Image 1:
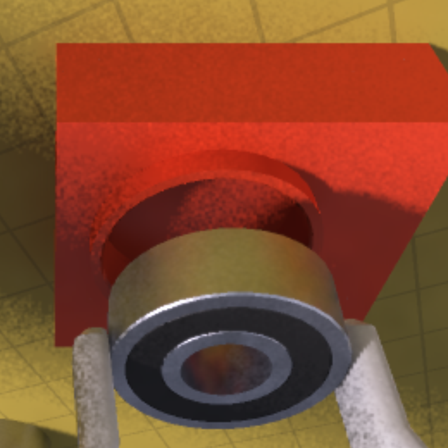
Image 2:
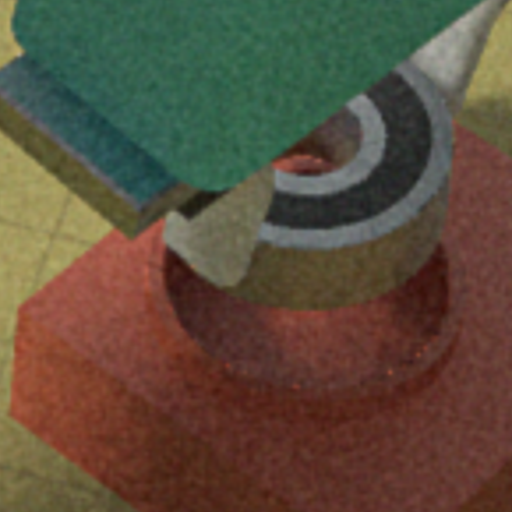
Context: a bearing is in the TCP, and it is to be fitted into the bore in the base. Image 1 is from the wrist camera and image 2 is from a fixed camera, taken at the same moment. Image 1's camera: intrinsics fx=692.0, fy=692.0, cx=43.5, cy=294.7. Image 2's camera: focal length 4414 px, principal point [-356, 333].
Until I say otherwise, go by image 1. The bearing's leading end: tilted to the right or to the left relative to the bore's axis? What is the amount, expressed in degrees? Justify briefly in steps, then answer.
Leading end at [218, 307]
10 mm back along its center line: [224, 358]
If it were straight, that would be at [228, 359]
The difference has a component of 3.8 px to the left
At about 6.83 px/mm, that's 3.8 / 6.83 = 0.6 mm
Its rear end leans asin(0.6 / 10) = 3° that way, so its leading end points to the right
=> 3° right
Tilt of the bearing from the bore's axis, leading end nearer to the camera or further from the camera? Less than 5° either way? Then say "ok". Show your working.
If it were straight, the bearing would be seen about 53° from end-on
It's seen about 51° from end-on
Its rear end leans 53 - 51 = 2° nearer to the camera, so its leading end points further from the camera
=> ok
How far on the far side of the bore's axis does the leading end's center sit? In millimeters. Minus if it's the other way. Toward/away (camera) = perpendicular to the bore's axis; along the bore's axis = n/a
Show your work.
Image 1: leading end at [218, 307], bore at [204, 257]
Image 2: leading end at [303, 198], bore at [307, 276]
Let g be the gap along the axis, d the offset away from image 1's camera, and s the offset to the right in image 1
s ≈ 0.7 mm
In image 1 it looks 8.2 mm out along the axis: 0.75 g + 0.66 d = 8.2
In image 2 it looks -1.9 mm across the axis (right is positive): 0.96 d + 0.28 s = -1.9
Solving: g = 12.9 mm, d = -2.2 mm
=> -2.2
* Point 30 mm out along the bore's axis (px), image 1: [232, 408]
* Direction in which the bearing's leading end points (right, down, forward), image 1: [0.07, -0.76, 0.65]
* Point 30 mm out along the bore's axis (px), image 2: [332, 114]
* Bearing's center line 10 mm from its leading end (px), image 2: [306, 146]
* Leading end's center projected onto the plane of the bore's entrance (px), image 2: [292, 266]
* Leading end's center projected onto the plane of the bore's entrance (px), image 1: [206, 248]
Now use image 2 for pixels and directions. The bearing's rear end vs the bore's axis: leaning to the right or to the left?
Left
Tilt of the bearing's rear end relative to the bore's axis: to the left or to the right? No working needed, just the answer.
Left
